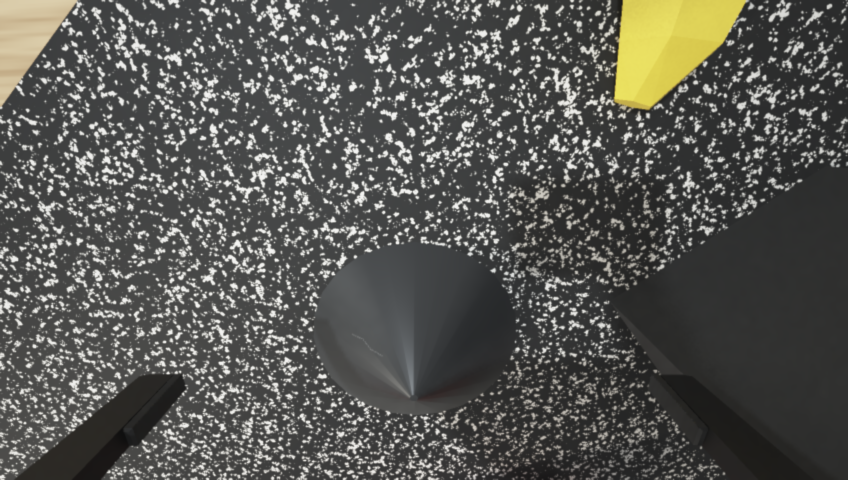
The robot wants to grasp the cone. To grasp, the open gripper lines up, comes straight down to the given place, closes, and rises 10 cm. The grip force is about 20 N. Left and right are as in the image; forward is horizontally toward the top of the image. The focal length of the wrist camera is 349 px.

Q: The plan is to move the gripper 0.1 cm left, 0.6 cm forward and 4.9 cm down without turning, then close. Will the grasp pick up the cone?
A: No.

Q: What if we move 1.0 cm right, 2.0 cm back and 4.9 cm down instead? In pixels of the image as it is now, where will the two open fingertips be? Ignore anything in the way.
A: [311, 328] and [582, 328]

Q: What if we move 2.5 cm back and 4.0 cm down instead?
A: [274, 356] and [563, 357]
